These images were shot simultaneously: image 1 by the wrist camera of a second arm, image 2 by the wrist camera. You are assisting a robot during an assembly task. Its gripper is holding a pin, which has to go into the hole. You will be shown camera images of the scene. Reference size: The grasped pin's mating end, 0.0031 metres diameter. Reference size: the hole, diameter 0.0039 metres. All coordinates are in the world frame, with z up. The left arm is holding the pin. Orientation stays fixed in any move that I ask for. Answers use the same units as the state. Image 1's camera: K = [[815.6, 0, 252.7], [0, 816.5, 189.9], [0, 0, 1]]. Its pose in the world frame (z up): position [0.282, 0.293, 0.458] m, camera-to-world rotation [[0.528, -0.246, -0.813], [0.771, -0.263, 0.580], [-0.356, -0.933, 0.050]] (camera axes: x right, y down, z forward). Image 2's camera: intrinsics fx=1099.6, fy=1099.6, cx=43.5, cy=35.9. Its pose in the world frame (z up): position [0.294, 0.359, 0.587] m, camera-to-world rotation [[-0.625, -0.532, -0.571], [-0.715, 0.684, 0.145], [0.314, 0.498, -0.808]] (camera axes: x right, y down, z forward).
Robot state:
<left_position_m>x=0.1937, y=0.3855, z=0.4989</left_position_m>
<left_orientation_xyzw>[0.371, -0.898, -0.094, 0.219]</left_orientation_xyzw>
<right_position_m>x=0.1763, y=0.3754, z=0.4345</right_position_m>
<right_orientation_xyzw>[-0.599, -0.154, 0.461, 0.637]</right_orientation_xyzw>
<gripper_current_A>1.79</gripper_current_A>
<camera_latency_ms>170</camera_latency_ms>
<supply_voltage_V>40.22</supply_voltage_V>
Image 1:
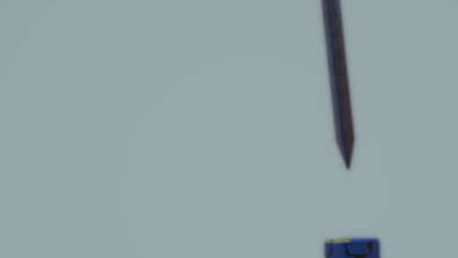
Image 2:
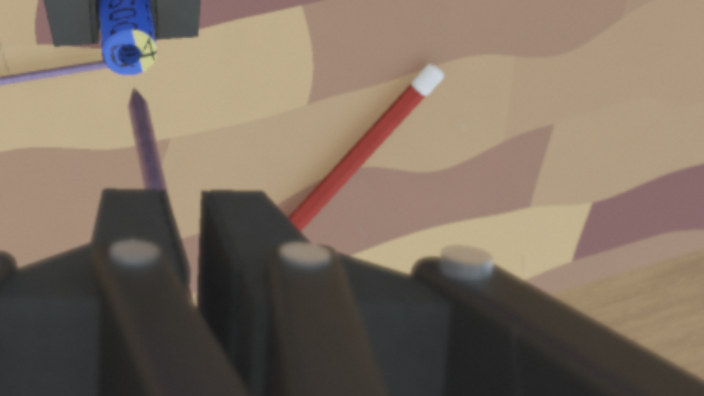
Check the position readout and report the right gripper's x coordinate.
0.1763

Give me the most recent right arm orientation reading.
[-0.599, -0.154, 0.461, 0.637]
